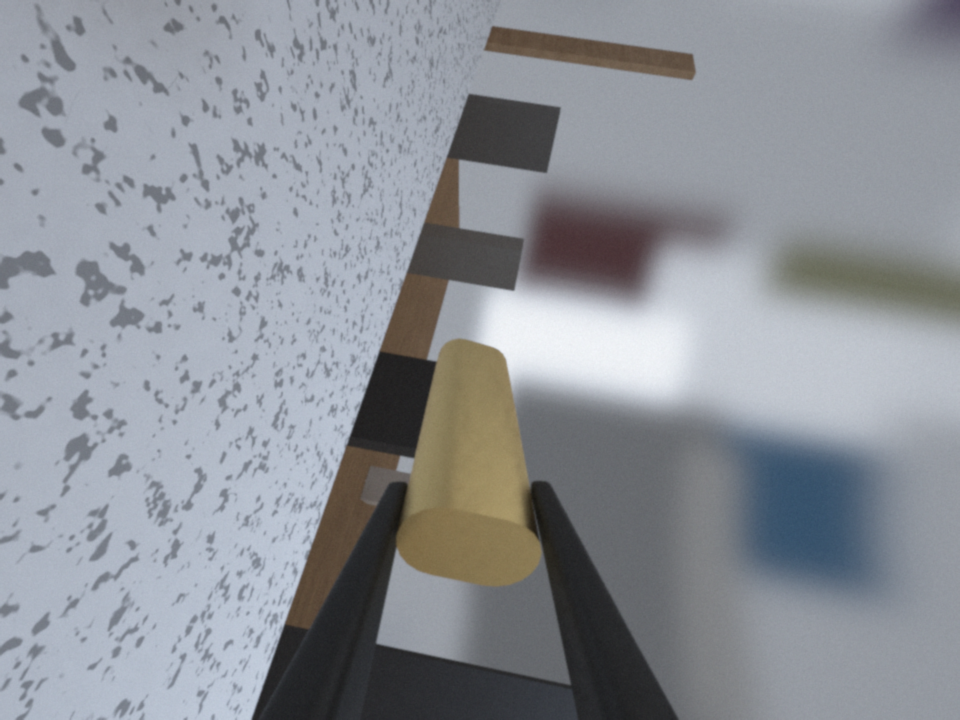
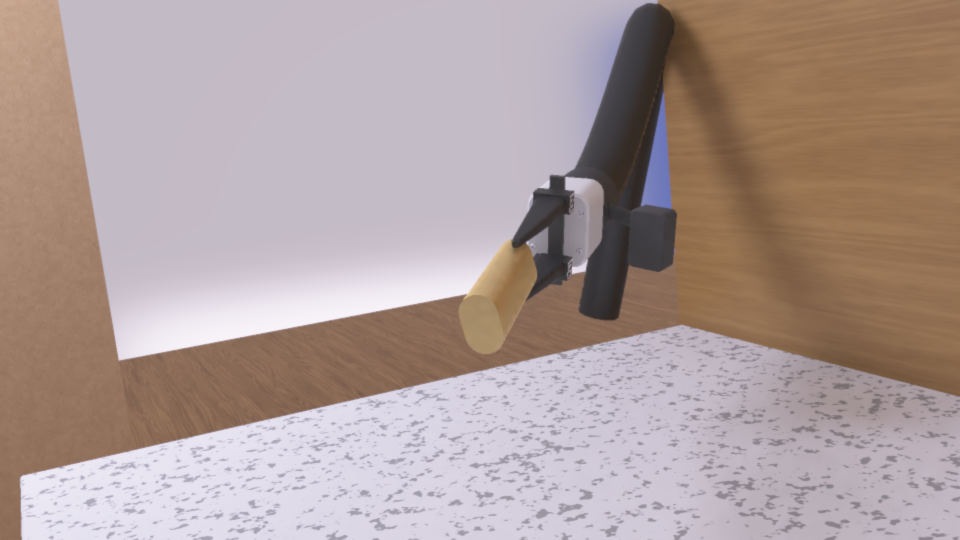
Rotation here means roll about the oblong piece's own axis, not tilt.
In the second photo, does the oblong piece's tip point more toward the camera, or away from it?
Toward
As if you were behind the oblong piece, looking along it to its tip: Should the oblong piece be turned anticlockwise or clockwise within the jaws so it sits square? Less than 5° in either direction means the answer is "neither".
Anticlockwise
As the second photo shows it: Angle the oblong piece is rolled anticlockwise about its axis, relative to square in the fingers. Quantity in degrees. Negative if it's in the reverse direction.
16.0
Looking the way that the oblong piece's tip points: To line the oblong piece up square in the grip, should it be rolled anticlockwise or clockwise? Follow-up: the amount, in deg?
16.0° anticlockwise
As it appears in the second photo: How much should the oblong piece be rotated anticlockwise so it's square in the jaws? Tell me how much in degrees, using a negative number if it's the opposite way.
-16.0
